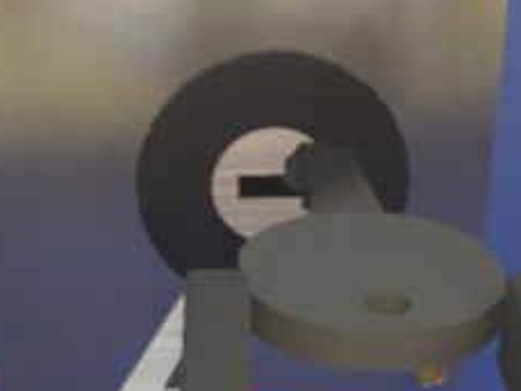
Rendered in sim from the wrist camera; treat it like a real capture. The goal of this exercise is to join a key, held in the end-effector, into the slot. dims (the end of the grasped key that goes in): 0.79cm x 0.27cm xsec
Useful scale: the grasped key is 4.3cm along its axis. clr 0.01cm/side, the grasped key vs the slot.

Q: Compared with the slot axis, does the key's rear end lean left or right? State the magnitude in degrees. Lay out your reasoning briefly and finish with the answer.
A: Leading end at (309, 153)
30 mm back along its center line: (365, 276)
If it were straight, that would be at (347, 268)
The difference has a component of 15.7 px right
At about 11.17 px/mm, that's 15.7 / 11.17 = 1.4 mm
Its rear end leans asin(1.4 / 30) = 3° that way, so its leading end points left
Answer: Right, 3°

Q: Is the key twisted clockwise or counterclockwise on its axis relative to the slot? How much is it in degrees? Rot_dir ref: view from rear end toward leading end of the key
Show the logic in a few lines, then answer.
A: Across its leading end, its midline runs from (299, 153) to (320, 152)
Matched to the slot, that would run from (299, 153) to (320, 152)
So it's rolled about 0°
Answer: 0°

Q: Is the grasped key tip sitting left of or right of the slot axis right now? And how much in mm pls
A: Right, 4.9 mm

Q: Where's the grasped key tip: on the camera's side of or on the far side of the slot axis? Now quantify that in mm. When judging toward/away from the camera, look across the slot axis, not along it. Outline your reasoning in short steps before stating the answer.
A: Leading end at (309, 153), slot at (273, 186)
Gap along the axis ≈ 2.2 mm
Pushed straight in, it lands at (307, 146)
Its miss has a component of 29.0 px towards the camera
Scale that way ≈ 8.22 px/mm
Offset = 29.0 / 8.22 = 3.5 mm
Answer: Camera's side, 3.5 mm

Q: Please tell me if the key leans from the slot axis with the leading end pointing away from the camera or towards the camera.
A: Towards

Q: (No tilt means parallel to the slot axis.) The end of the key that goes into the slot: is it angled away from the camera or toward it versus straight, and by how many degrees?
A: Toward the camera, 2°

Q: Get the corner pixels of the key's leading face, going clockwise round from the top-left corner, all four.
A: (299, 142), (320, 141), (319, 164), (298, 164)

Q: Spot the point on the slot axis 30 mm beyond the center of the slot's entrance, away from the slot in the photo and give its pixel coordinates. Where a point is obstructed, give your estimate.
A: (301, 305)

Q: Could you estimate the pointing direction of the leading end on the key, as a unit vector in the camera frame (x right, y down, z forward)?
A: [-0.11, -0.45, 0.89]

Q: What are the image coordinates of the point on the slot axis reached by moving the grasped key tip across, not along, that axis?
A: (275, 193)
